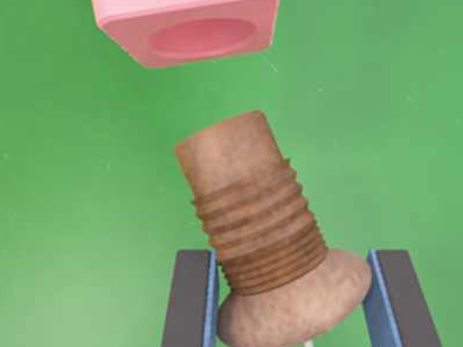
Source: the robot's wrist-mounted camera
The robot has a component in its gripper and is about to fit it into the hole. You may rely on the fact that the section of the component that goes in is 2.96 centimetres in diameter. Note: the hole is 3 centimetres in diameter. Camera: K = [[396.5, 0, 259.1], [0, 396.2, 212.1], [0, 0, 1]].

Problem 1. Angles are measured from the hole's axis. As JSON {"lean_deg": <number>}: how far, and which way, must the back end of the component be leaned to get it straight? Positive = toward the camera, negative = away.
{"lean_deg": -2}

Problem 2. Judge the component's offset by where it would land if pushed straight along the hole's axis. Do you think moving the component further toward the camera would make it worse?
No

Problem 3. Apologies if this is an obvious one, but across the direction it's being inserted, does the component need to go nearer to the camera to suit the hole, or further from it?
nearer

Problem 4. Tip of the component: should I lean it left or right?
Right.

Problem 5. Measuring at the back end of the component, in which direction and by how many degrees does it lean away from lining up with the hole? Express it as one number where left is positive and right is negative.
-14°

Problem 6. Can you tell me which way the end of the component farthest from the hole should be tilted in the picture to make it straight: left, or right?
Left
